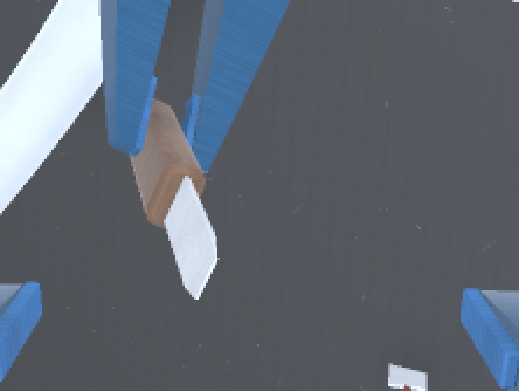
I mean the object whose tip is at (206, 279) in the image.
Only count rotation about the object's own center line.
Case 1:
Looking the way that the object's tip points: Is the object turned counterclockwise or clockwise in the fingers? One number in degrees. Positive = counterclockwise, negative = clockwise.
-1

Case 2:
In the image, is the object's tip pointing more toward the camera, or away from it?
toward
